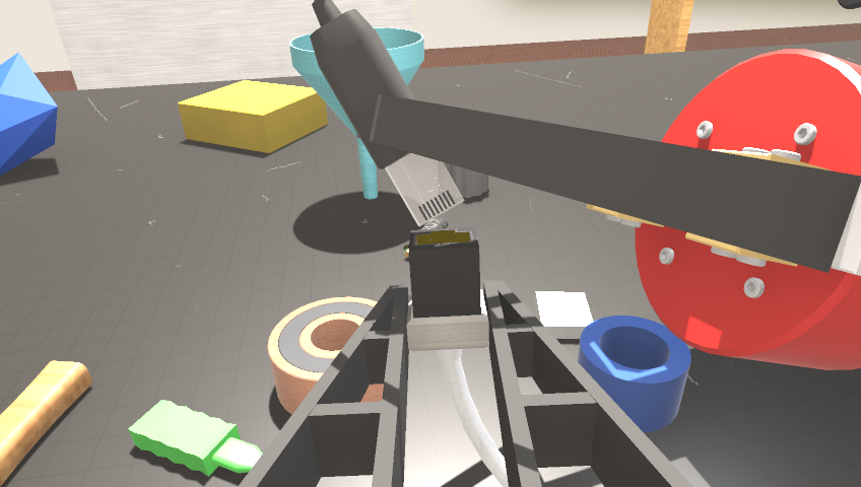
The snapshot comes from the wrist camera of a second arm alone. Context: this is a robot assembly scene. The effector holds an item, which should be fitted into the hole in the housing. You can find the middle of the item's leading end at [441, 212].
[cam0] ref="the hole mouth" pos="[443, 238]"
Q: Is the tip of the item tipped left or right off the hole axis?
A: right
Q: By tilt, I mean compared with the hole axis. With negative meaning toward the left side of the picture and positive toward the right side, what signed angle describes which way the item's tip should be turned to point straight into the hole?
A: -27°
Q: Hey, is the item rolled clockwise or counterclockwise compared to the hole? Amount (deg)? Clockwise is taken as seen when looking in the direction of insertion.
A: counterclockwise, 3°
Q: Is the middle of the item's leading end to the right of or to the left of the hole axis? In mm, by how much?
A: 0 mm
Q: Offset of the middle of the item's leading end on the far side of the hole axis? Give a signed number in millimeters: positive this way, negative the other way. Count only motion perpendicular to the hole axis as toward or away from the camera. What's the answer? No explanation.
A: 2
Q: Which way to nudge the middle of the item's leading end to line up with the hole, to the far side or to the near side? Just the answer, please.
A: near side
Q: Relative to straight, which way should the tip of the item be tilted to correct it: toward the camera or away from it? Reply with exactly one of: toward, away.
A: away
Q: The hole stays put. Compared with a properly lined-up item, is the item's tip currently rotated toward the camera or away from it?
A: The tip is rotated 10° toward the camera.
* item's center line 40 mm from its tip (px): [349, 52]
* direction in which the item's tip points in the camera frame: [0.50, 0.86, 0.14]
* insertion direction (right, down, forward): [0.05, 0.94, 0.34]
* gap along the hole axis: 5 mm
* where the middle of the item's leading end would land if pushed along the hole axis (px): [442, 236]
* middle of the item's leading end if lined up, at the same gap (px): [442, 214]
